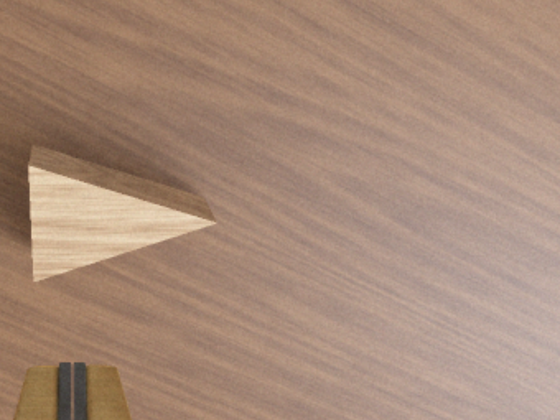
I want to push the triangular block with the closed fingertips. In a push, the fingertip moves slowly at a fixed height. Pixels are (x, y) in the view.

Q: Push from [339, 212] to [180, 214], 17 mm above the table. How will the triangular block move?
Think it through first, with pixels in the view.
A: In the view, it goes mostly left.
The center of mass is at [92, 211].
The push's line passes through the center of mass.
Pushing left, through the center of mass, slides it with almost no turn.
Answer: It slides along with almost no turn.
